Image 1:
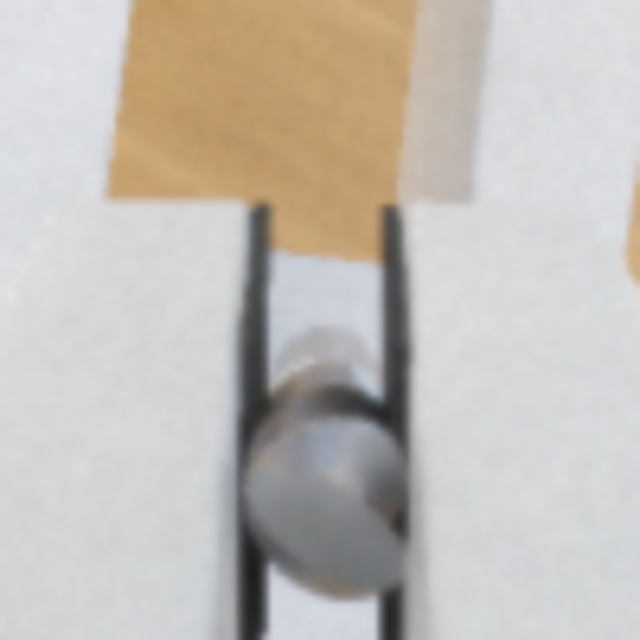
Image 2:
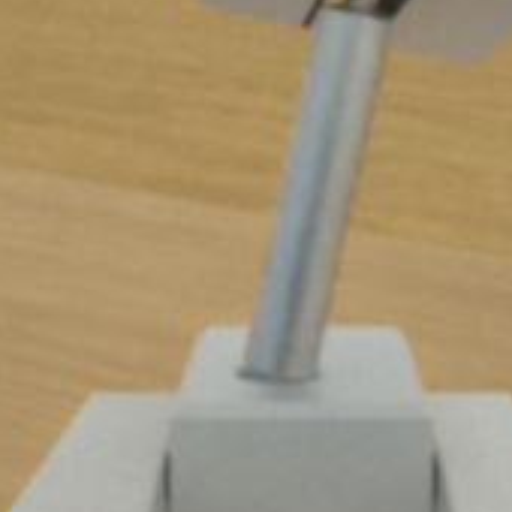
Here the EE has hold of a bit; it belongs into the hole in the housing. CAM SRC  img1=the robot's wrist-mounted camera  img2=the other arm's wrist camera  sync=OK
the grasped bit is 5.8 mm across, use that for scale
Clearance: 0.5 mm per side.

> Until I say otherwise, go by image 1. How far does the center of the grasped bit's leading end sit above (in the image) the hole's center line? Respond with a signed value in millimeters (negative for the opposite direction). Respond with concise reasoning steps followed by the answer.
Leading end at [326, 378], hole at [315, 442]
Gap along the axis ≈ 0.7 mm
Pushed straight in, it lands at [323, 377]
Its miss has a component of 64.4 px up in the image
Scale that way ≈ 18.59 px/mm
Offset = 64.4 / 18.59 = 3.5 mm
=> 3.5
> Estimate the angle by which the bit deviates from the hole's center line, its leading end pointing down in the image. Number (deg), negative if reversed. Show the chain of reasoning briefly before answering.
Leading end at [326, 378]
50 mm back along its center line: [325, 479]
If it were straight, that would be at [626, 456]
The difference has a component of 19.2 px down in the image
At about 28.36 px/mm, that's 19.2 / 28.36 = 0.7 mm
Its back end leans asin(0.7 / 50) = 1° that way, so its leading end points up in the image
=> -1
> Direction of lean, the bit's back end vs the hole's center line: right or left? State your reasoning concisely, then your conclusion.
Leading end at [326, 378]
50 mm back along its center line: [325, 479]
If it were straight, that would be at [626, 456]
The difference has a component of 291.6 px left
At about 27.02 px/mm, that's 291.6 / 27.02 = 10.8 mm
Its back end leans asin(10.8 / 50) = 12° that way, so its leading end points right
=> left
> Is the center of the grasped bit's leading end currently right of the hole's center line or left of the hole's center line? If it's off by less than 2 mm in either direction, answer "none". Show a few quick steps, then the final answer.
Leading end at [326, 378], hole at [315, 442]
Gap along the axis ≈ 0.7 mm
Pushed straight in, it lands at [323, 377]
Its miss has a component of 8.5 px right
Scale that way ≈ 18.0 px/mm
Offset = 8.5 / 18.0 = 0.5 mm
=> none
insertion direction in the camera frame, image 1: [-0.24, 0.08, 0.97]
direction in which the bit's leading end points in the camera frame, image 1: [-0.02, 0.07, 1.00]
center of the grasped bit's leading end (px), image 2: [277, 374]
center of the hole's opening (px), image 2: [278, 371]
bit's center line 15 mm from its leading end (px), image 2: [319, 185]
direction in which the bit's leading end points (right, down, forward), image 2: [-0.21, 0.96, 0.16]
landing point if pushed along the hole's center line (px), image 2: [277, 382]
